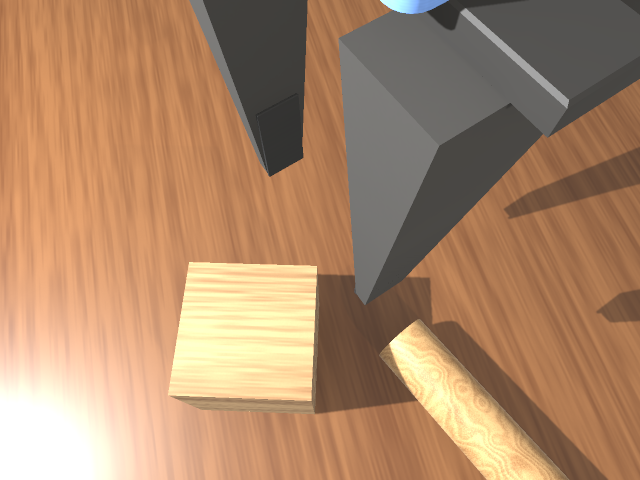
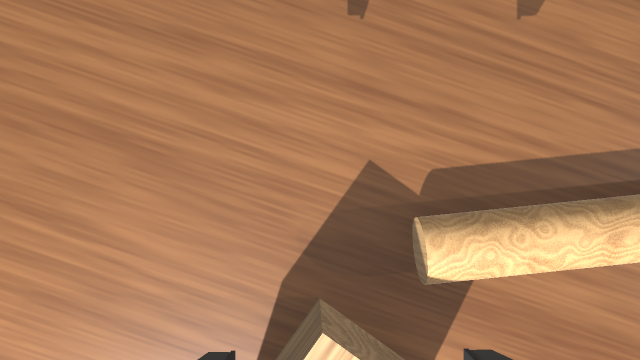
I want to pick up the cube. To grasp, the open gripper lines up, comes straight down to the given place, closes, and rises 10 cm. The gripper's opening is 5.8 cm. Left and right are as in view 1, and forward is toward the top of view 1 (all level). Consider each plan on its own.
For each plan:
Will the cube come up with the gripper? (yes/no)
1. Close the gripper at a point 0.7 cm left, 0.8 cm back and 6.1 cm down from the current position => no
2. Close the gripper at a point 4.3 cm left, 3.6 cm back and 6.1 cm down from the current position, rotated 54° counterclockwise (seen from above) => no
